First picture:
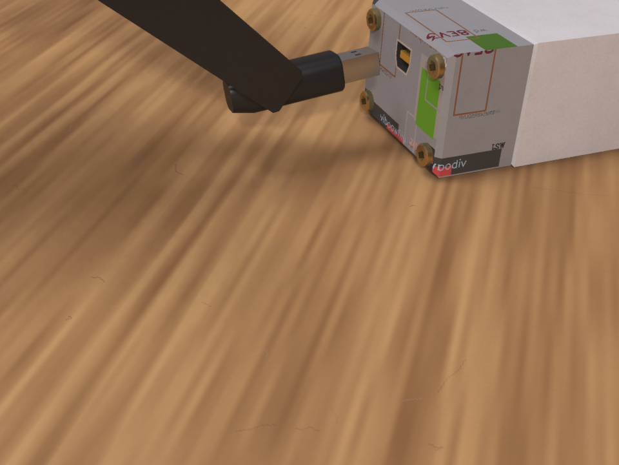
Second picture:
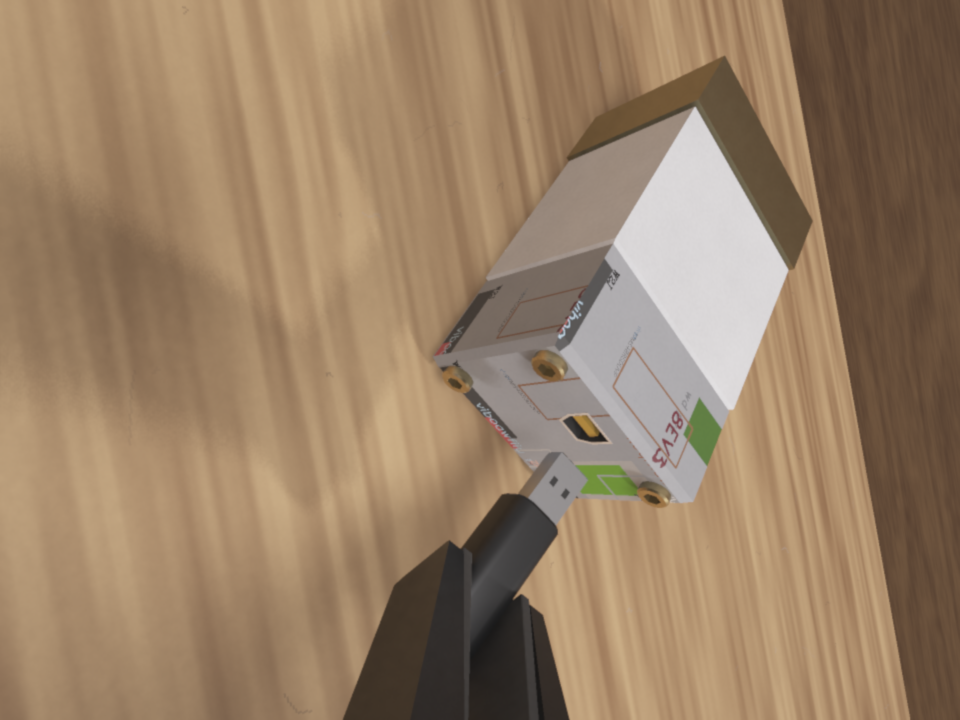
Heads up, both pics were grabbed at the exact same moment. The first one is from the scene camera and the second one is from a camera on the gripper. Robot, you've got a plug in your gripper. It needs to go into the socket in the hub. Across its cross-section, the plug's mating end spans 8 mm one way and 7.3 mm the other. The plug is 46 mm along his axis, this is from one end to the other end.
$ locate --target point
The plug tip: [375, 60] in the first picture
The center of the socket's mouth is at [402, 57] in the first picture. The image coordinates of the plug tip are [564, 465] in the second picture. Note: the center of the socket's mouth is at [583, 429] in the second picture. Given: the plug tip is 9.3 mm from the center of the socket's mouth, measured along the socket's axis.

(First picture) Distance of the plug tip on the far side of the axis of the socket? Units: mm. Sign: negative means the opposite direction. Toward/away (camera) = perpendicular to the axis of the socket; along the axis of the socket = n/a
0.0
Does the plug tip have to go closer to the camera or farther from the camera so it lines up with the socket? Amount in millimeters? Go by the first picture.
0.0 mm
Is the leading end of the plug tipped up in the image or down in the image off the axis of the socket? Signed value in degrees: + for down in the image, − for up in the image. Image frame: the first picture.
-6
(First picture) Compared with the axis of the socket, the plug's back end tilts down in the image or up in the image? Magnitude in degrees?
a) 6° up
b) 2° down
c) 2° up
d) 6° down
d
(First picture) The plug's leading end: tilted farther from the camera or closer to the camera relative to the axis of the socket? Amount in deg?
Closer, 6°
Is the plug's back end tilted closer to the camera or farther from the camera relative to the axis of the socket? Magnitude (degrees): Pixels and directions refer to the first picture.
Farther, 6°
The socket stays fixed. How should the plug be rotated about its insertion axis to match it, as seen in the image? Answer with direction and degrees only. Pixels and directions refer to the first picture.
clockwise 9 degrees
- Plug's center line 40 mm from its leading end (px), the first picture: [246, 92]
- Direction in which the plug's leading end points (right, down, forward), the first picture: [0.94, -0.27, 0.22]
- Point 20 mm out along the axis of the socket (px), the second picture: [541, 509]
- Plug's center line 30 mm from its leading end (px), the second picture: [474, 589]
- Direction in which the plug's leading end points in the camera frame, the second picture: [0.59, -0.69, 0.42]
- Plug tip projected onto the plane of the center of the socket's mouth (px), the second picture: [583, 429]
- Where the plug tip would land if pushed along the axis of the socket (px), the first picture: [402, 57]
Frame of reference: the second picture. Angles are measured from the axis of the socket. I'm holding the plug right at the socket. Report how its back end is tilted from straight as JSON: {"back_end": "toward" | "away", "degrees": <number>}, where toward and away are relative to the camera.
{"back_end": "away", "degrees": 5}
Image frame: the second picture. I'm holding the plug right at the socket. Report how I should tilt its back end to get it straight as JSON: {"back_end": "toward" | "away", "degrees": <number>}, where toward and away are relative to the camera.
{"back_end": "toward", "degrees": 5}
